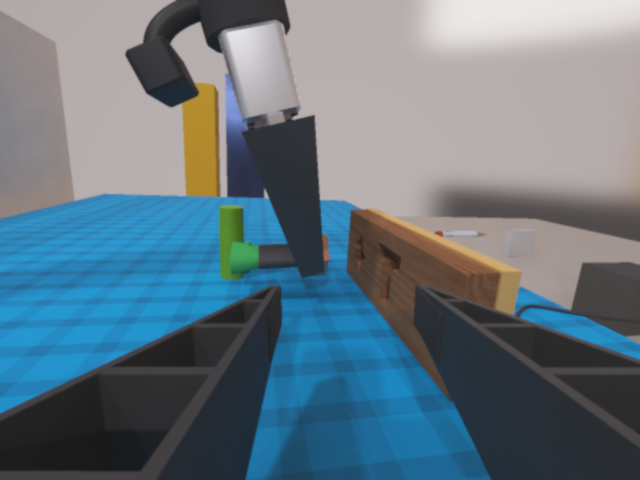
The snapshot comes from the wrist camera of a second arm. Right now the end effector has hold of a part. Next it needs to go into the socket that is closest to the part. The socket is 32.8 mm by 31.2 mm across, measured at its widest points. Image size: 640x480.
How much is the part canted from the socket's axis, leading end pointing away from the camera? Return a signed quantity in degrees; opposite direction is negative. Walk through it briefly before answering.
If it were straight, the part would be seen about 78° from end-on
It's seen about 81° from end-on
Its back end leans 81 - 78 = 3° farther from the camera, so its leading end points closer to the camera
So: -3
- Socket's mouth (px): (358, 252)
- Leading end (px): (326, 253)
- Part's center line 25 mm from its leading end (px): (293, 255)
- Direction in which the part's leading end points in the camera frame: [0.99, -0.04, 0.14]
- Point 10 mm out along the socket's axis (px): (347, 252)
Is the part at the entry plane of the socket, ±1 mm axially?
No
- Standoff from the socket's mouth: 30.8 mm
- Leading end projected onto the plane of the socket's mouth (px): (365, 253)
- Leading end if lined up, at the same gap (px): (322, 252)
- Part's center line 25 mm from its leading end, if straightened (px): (294, 253)
